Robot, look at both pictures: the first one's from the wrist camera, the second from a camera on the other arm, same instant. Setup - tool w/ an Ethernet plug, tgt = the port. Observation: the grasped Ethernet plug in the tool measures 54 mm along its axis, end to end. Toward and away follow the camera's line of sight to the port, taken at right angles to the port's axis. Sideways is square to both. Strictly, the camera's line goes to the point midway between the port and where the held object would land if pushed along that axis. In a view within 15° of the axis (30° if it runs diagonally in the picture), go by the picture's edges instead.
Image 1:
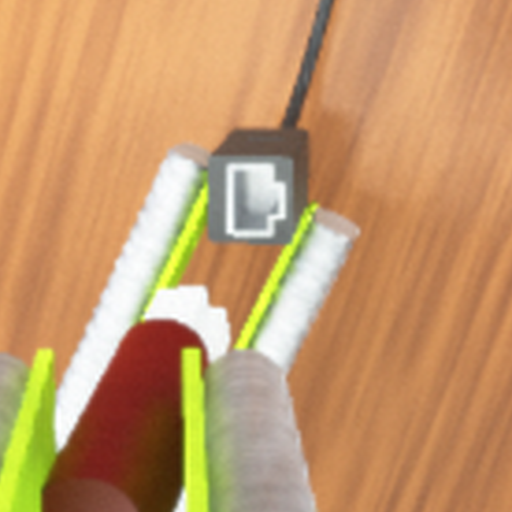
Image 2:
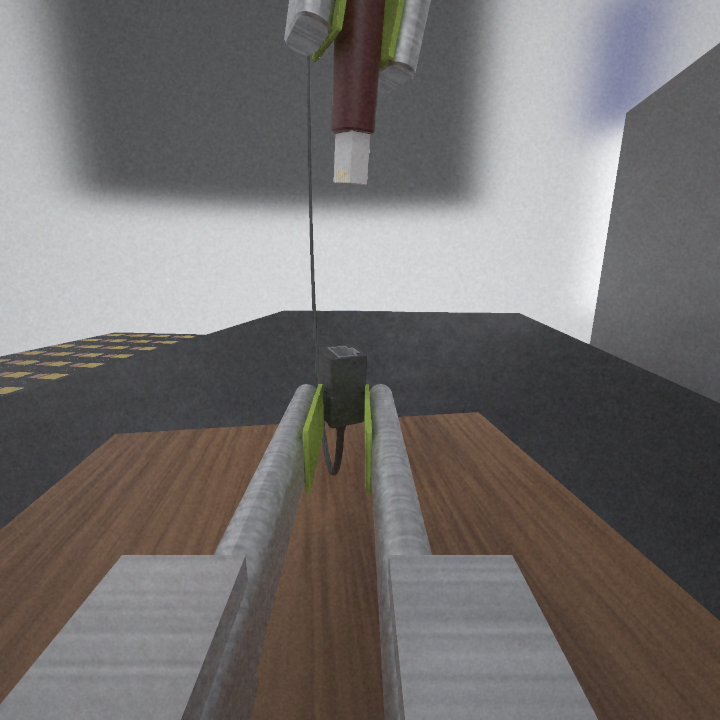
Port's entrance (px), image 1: [250, 200]
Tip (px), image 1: [189, 325]
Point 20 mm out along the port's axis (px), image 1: [234, 226]
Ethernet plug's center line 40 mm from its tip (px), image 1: [123, 472]
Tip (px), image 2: [349, 183]
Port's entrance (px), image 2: [342, 351]
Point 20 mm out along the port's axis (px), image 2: [343, 303]
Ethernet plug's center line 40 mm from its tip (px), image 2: [358, 35]
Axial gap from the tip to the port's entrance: 63 mm
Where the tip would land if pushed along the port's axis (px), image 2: [345, 354]
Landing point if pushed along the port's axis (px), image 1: [250, 220]

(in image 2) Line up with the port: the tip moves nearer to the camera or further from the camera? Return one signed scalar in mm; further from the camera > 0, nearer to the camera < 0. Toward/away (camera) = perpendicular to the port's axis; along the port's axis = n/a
3

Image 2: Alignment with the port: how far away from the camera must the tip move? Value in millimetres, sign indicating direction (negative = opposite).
3

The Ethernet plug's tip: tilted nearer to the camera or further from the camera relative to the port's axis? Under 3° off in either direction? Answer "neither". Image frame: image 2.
Further

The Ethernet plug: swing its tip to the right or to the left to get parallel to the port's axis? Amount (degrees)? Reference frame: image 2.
Right, 2°

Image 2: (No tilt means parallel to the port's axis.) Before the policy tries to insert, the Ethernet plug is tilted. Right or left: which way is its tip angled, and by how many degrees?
Left, 2 degrees

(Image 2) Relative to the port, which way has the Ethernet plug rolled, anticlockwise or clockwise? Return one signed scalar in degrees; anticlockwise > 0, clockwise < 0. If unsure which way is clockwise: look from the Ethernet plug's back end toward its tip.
7

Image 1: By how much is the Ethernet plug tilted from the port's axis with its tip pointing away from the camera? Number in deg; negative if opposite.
-6

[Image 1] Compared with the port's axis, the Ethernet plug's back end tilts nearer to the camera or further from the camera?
Further
